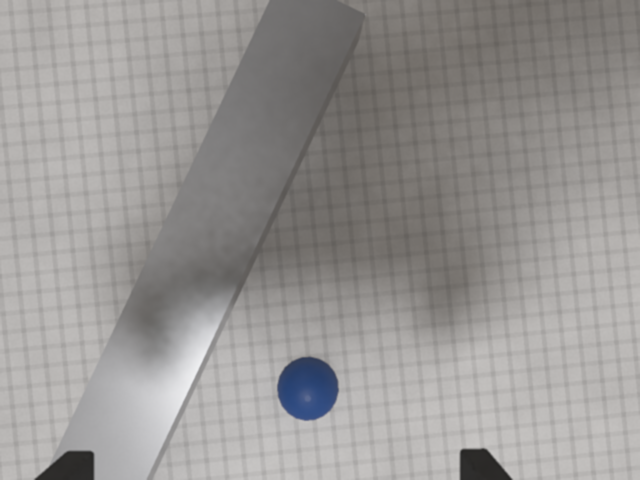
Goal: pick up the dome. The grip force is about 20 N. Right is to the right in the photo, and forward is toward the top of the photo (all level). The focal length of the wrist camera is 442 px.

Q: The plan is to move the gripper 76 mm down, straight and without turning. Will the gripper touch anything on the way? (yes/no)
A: yes

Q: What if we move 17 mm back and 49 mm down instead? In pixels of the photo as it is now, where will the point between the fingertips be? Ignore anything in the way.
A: (287, 454)

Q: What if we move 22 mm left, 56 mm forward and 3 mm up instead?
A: (195, 279)
